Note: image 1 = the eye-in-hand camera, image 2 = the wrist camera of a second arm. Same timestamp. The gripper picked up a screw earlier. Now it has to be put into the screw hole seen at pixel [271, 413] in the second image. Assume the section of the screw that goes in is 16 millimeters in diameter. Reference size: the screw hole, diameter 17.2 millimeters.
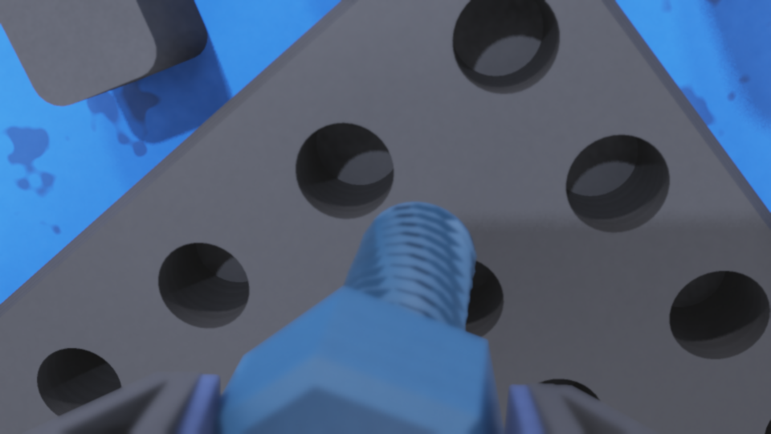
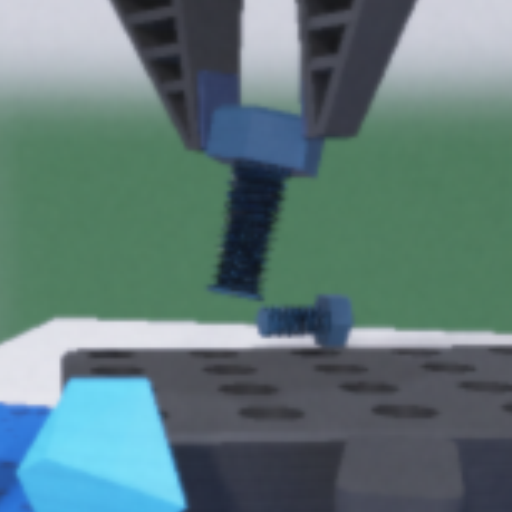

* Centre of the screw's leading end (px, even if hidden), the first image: (419, 250)
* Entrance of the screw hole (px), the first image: (344, 171)
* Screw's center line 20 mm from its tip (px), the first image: (395, 336)
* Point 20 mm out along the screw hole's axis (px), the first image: (327, 205)
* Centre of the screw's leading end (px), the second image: (234, 295)
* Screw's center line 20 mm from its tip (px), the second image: (251, 216)
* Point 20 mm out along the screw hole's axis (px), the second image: (275, 334)
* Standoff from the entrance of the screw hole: 28.1 mm
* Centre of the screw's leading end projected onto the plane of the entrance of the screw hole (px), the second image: (231, 403)
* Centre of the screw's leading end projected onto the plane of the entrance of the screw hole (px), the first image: (425, 193)
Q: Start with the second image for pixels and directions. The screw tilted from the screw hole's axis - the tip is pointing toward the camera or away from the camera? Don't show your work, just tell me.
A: Toward
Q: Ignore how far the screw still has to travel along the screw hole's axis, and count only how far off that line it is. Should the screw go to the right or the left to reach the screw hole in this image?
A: The right
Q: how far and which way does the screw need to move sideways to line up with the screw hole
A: 10.6 mm right
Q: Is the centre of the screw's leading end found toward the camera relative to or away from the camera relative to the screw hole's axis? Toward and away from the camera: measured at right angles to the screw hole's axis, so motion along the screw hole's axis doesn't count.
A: Away
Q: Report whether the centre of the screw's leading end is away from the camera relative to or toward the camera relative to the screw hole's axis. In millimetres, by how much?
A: 9.9 mm away
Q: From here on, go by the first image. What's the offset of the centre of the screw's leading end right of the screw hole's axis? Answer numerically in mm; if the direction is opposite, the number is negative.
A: 14.5
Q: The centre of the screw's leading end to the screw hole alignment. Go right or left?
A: Left
